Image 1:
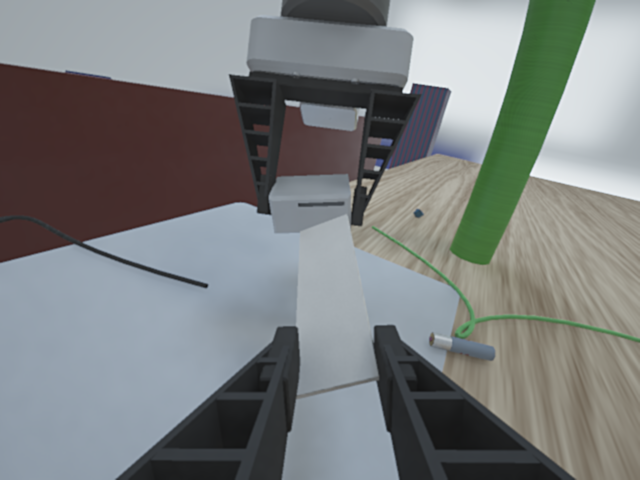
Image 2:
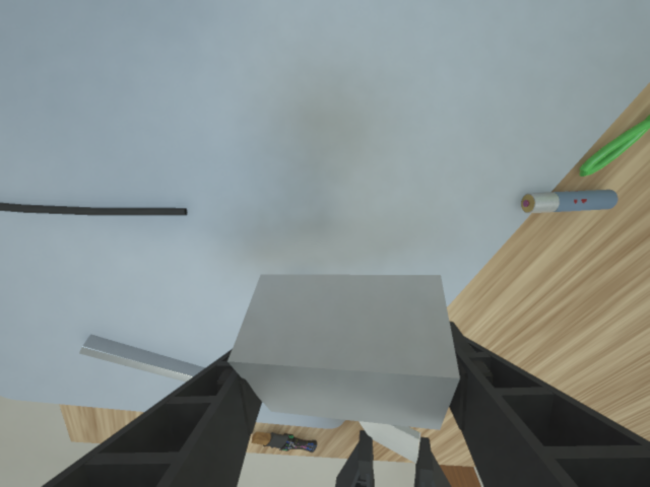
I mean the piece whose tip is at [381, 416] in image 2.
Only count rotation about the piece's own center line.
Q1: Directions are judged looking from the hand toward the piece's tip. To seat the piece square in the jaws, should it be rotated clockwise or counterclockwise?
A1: clockwise
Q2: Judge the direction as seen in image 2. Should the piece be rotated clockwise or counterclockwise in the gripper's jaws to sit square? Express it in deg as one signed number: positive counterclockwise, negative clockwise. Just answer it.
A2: 20
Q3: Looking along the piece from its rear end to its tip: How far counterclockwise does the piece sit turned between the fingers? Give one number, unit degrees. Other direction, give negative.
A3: 20
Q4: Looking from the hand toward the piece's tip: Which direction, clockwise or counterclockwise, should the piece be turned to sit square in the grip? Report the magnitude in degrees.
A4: clockwise, 20 degrees
